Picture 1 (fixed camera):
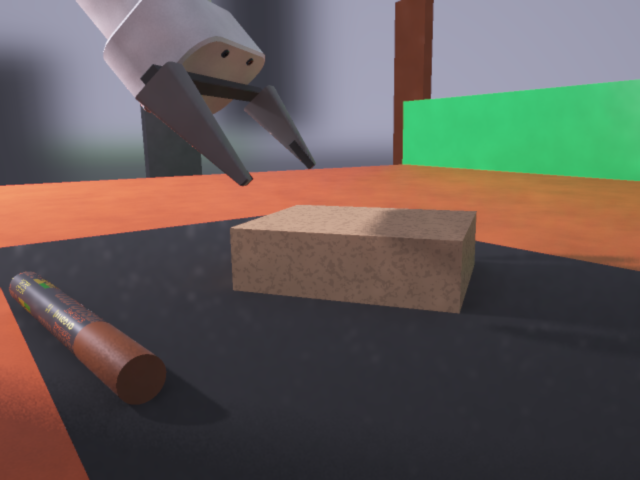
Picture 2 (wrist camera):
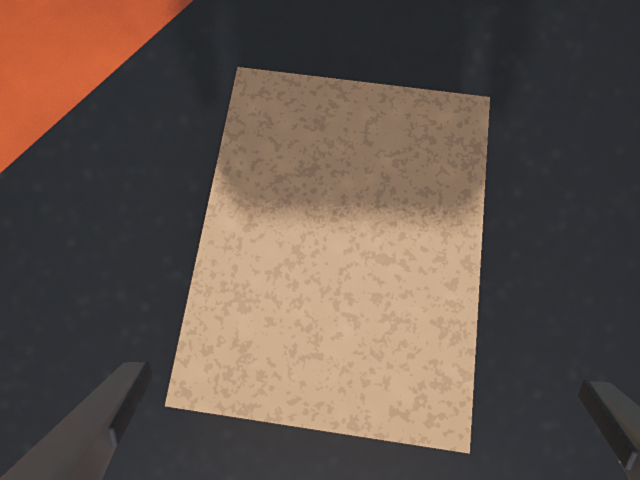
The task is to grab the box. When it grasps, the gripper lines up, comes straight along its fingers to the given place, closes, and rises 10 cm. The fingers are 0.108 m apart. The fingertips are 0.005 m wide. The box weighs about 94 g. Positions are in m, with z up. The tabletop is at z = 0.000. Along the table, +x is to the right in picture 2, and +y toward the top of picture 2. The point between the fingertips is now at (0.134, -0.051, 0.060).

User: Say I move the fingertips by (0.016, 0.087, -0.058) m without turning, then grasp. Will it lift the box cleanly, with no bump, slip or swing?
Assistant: No.

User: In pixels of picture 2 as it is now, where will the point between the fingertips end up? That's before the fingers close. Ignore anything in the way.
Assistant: (386, 157)

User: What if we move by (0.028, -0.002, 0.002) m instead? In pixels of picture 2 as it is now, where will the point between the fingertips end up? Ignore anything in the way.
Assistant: (479, 389)

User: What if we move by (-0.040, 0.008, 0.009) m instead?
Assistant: (199, 345)

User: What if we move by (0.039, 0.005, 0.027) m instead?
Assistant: (571, 357)

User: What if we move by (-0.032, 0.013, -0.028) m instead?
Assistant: (257, 330)

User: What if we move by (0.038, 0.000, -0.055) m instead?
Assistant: (456, 371)
